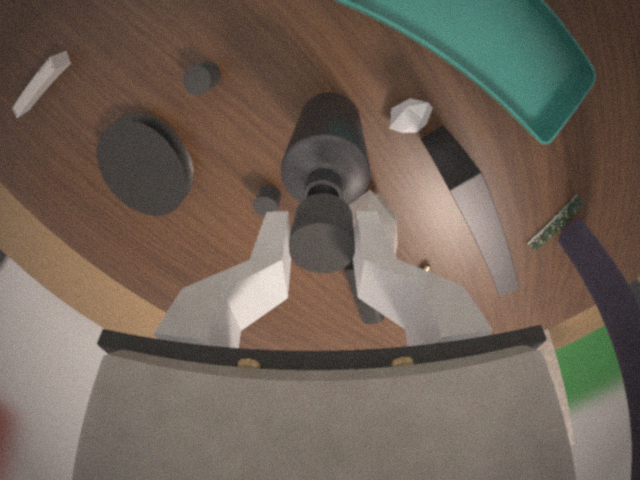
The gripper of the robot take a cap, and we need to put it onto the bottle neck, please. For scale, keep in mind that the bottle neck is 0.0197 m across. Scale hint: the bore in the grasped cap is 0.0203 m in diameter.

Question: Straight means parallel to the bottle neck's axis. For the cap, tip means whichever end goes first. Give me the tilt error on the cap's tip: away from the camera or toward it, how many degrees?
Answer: Away from the camera, 5.2°
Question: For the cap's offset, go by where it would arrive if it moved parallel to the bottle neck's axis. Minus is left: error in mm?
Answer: 1.1 mm
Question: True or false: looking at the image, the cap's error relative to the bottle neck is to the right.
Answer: True
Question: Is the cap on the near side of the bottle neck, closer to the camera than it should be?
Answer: Yes
